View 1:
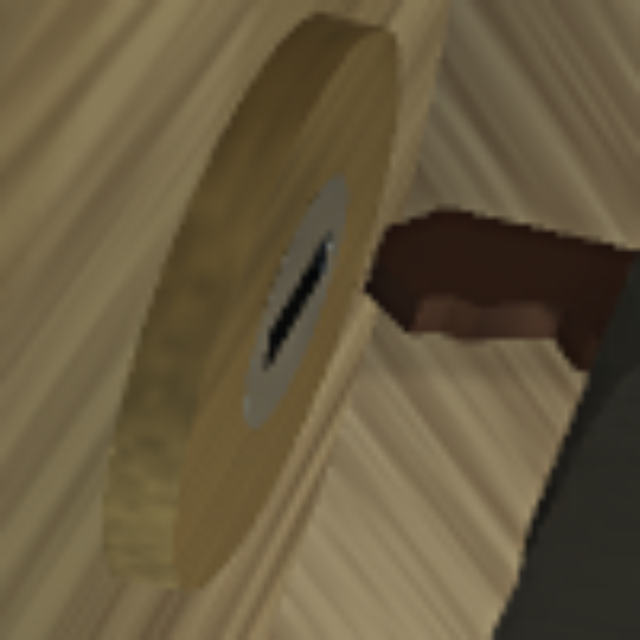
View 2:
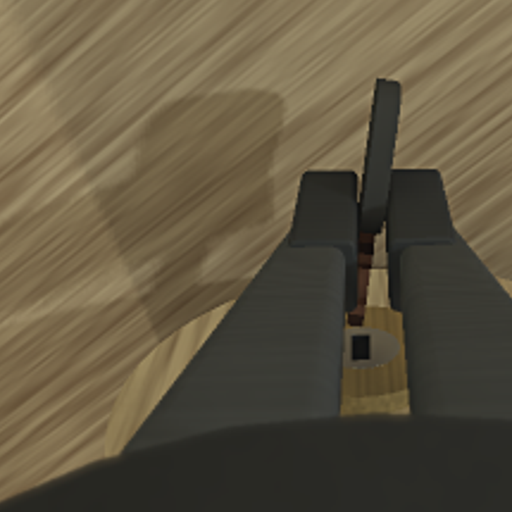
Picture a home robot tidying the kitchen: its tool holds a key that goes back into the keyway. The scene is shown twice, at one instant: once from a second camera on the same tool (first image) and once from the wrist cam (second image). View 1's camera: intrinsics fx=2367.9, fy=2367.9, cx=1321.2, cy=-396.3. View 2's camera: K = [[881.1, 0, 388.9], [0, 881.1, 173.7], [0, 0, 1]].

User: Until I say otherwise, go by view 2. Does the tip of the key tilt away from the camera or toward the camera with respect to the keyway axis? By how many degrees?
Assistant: 10° toward
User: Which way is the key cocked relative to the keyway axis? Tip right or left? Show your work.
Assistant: Tip at [354, 323]
30 mm back along its center line: [377, 161]
If it were straight, that would be at [350, 166]
The difference has a component of 27.3 px right
At about 5.83 px/mm, that's 27.3 / 5.83 = 4.7 mm
Its back end leans asin(4.7 / 30) = 9° that way, so its tip points left
Answer: Left
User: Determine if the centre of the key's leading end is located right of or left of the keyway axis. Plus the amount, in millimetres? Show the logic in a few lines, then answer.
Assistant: Tip at [354, 323], keyway at [360, 347]
Gap along the axis ≈ 3.0 mm
Pushed straight in, it lands at [354, 338]
Its miss has a component of 5.5 px left
Scale that way ≈ 5.57 px/mm
Offset = 5.5 / 5.57 = 1.0 mm
Answer: 1.0 mm left
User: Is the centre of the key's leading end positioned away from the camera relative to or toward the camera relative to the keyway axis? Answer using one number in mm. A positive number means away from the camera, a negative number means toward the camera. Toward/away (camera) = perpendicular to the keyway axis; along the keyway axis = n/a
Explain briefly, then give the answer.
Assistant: View 2: tip at [354, 323], keyway at [360, 347]
View 1: tip at [373, 260], keyway at [297, 299]
Let g be the gap along the axis, d the offset away from view 2's camera, and s the offset to the right in view 2
s ≈ -1.0 mm
In view 2 it looks 4.2 mm out along the axis: 0.86 g + 0.51 d = 4.2
In view 1 it looks -2.9 mm across the axis (down is positive): -0.71 d + 0.7 s = -2.9
Solving: g = 3.0 mm, d = 3.1 mm
Answer: 3.1
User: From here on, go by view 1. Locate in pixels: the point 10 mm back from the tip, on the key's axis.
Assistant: [548, 298]
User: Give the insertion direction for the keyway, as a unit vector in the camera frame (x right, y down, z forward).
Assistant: [-0.96, -0.26, -0.11]
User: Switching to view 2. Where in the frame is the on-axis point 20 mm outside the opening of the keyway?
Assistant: [358, 244]
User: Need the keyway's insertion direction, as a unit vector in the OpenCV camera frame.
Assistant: [0.01, 0.94, 0.34]
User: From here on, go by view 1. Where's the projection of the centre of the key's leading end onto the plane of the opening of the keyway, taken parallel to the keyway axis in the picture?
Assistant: [321, 248]
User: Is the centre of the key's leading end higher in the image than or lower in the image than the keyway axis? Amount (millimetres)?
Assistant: 2.9 mm higher
